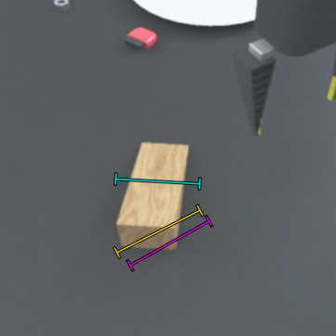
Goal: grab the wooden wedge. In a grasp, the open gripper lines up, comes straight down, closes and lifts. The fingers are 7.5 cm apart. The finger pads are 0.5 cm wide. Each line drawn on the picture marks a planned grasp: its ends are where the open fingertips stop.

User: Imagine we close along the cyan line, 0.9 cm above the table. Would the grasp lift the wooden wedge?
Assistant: Yes
